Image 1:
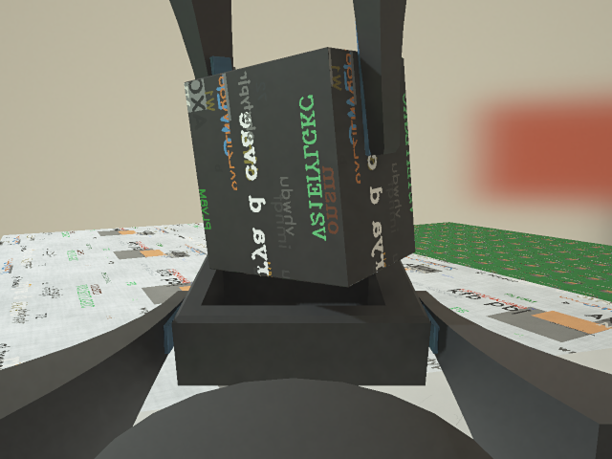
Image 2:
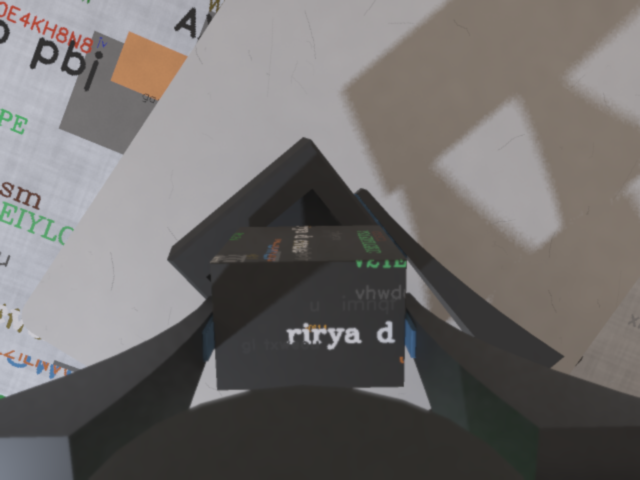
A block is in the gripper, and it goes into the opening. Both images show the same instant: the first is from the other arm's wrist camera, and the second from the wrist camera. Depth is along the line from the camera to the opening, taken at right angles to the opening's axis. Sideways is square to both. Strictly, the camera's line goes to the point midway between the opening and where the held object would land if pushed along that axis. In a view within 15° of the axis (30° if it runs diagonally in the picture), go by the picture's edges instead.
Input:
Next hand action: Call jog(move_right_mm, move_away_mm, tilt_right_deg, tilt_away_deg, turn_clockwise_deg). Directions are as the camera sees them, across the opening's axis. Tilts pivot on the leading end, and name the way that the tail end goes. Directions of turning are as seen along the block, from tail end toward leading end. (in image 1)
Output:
jog(-5.4, 4.8, 6, -8, -38)
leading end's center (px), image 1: (310, 261)
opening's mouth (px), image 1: (294, 278)
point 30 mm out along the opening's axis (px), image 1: (294, 193)
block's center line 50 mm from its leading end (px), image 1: (295, 104)
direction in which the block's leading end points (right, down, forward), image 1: [0.10, 0.98, 0.18]
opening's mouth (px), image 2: (289, 267)
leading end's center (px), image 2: (310, 273)
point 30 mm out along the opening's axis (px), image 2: (300, 291)
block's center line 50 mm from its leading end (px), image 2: (309, 315)
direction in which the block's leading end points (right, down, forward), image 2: [-0.02, -0.19, 0.98]
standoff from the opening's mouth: 8.4 mm
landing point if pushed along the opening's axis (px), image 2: (307, 267)
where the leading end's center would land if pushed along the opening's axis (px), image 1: (310, 284)
